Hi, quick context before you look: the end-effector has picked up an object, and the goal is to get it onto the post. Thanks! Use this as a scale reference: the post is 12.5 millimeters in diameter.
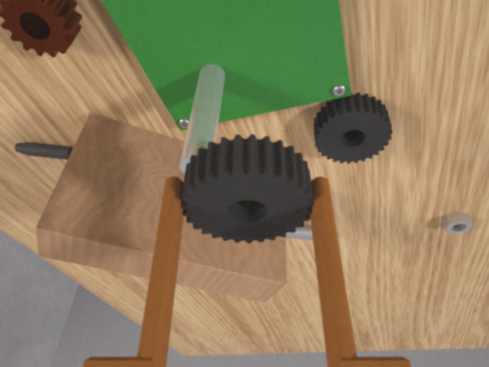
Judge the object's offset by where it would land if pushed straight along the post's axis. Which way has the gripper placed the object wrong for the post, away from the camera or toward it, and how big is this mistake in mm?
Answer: Toward the camera, 19.0 mm.
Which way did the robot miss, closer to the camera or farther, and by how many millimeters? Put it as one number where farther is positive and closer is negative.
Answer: -19.0 mm
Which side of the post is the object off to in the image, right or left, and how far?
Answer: Right, 18.9 mm
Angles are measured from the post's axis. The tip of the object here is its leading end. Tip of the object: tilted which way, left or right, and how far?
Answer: 3° to the left
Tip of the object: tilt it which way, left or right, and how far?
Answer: 3° to the right
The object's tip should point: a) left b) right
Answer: b
